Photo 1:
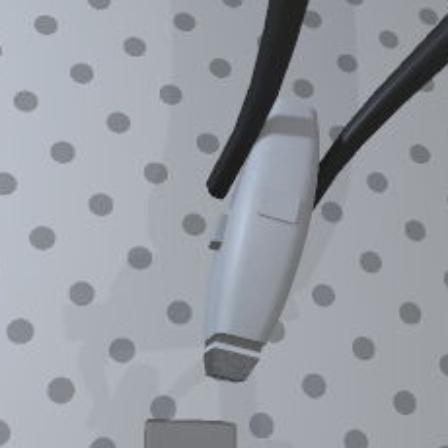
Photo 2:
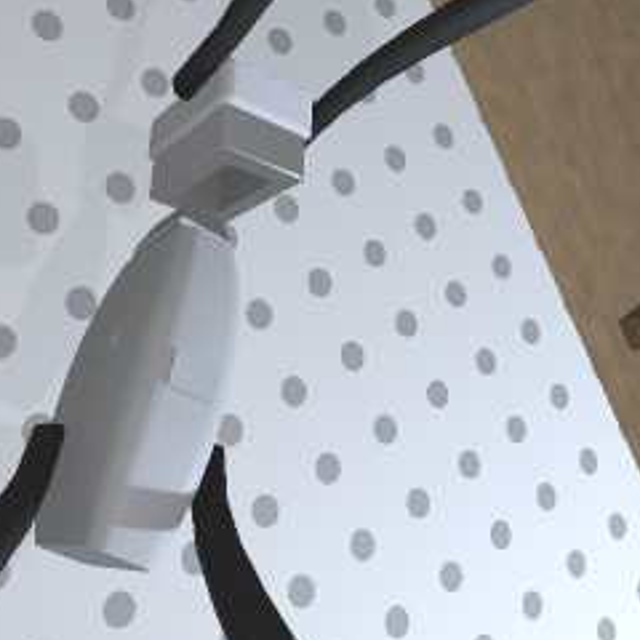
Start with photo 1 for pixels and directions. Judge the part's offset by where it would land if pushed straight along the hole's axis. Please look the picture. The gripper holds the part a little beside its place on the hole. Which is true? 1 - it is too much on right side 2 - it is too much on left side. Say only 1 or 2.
1
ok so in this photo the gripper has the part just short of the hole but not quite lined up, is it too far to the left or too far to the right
too far to the right
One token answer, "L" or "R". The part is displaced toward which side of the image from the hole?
R
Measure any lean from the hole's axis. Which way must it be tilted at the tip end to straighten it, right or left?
right
